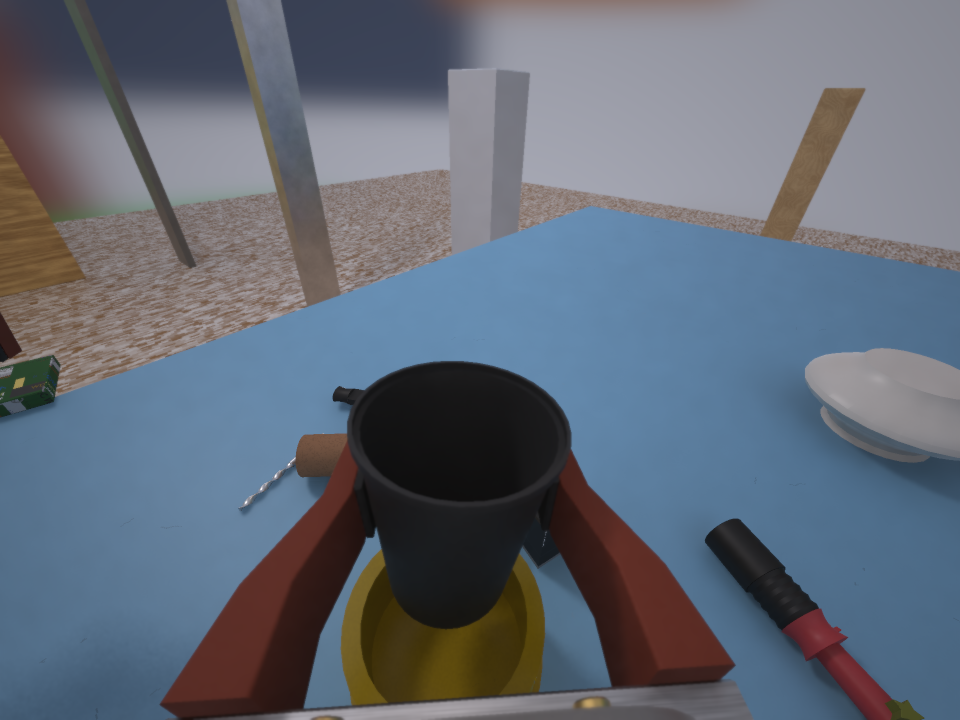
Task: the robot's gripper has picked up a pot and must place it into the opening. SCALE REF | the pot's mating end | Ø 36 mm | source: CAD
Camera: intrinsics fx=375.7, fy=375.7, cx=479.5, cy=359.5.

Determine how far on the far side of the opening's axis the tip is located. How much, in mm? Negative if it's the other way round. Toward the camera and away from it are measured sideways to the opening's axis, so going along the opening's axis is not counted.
9.7
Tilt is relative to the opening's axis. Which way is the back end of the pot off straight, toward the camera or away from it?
Away from the camera, by 4°.
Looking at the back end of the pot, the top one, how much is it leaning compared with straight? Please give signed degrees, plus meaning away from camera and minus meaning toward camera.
+4°
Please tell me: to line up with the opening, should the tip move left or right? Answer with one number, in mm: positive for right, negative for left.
-1.9
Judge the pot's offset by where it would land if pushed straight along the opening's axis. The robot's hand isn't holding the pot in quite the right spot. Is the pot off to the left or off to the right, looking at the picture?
It's off to the right.
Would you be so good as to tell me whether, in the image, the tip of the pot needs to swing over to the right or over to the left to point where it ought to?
It needs to swing 5° over to the right.
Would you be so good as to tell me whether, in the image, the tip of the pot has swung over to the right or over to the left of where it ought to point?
It has swung 5° over to the left.
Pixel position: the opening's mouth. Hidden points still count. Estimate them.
(445, 611)
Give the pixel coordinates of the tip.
(448, 564)
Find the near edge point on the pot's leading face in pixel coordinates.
(453, 628)
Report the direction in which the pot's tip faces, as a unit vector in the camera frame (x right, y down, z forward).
[-0.09, 0.87, 0.49]
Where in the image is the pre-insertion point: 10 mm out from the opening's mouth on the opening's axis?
(444, 595)
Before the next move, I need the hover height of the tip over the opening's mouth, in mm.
7.8
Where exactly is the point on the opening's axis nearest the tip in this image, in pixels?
(444, 599)
